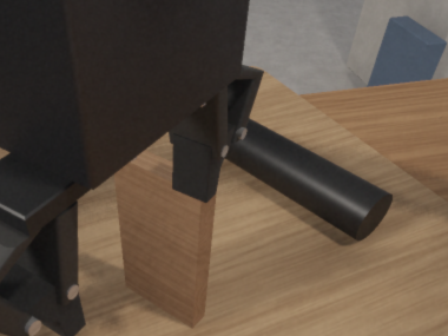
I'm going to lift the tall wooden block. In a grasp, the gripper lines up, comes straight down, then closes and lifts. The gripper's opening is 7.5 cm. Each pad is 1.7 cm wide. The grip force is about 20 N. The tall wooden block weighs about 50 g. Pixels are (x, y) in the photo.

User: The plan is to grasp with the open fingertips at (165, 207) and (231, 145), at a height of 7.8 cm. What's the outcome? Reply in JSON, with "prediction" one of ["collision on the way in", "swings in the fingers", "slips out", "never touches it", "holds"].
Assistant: {"prediction": "collision on the way in"}
